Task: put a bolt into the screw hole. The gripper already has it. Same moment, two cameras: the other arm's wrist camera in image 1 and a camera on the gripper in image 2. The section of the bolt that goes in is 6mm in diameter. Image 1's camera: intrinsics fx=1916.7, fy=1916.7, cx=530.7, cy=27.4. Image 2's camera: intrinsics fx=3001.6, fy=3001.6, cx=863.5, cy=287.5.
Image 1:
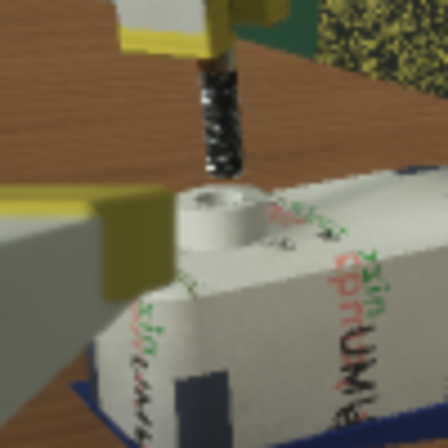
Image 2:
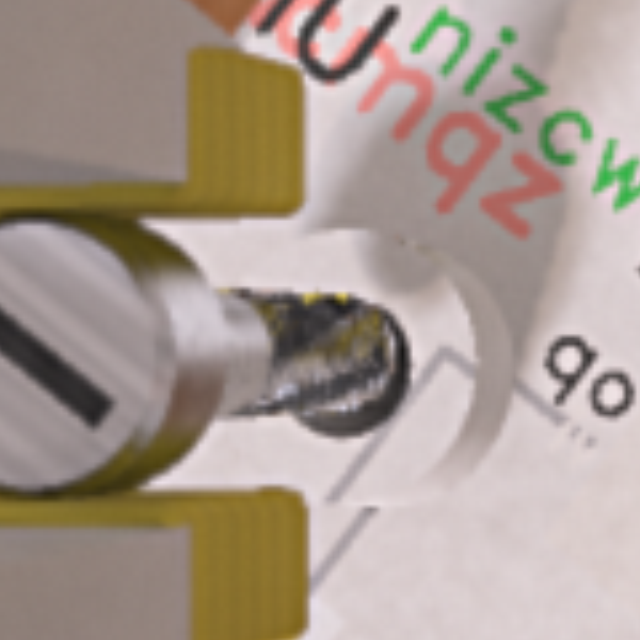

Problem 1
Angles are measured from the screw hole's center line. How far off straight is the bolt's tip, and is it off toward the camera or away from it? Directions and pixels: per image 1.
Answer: 4°, away from the camera
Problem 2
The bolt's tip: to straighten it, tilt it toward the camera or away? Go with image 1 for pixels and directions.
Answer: Toward, by 4°.
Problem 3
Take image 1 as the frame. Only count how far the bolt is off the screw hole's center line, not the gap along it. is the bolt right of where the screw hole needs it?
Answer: yes
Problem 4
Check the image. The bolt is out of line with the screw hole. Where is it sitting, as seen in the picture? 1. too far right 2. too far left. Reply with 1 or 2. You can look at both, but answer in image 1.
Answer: 1
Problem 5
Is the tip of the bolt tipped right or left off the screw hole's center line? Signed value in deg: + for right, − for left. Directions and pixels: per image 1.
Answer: 1
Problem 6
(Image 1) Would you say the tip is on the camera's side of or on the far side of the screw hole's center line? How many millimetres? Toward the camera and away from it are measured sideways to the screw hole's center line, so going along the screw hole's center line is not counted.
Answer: camera's side, 0.3 mm
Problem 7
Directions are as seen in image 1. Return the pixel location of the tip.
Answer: (226, 173)
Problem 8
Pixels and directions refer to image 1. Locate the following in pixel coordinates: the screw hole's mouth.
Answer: (218, 197)
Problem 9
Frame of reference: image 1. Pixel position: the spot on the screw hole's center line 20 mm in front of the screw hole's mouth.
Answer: (211, 73)
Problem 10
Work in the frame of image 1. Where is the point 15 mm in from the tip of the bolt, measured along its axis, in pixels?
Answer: (218, 81)
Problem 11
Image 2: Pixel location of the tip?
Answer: (341, 352)
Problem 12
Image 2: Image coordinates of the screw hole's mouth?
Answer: (343, 366)
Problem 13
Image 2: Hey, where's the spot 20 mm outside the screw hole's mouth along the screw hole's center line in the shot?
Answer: (183, 337)
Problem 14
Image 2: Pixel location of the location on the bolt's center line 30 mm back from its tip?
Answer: (86, 355)
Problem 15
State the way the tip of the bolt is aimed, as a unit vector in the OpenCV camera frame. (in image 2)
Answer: [0.17, 0.02, 0.99]
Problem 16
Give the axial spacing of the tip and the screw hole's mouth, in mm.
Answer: 3.9 mm
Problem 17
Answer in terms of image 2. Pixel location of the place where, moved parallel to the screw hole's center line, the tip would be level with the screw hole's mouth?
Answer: (368, 357)
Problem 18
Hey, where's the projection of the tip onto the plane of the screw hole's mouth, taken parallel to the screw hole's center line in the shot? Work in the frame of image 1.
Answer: (227, 197)
